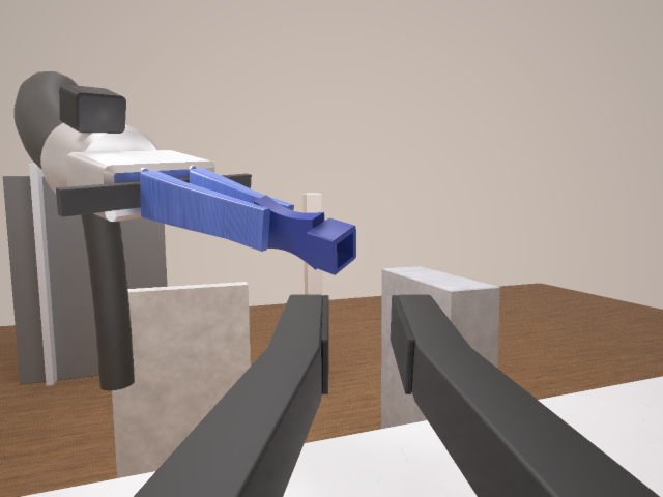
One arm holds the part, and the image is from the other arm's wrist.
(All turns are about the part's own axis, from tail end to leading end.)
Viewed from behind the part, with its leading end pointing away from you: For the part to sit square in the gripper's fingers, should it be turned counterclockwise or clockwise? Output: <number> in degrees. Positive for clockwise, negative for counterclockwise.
-15
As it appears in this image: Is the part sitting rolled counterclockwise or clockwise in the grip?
counterclockwise
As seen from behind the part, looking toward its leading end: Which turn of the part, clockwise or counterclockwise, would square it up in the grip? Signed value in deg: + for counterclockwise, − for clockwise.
15
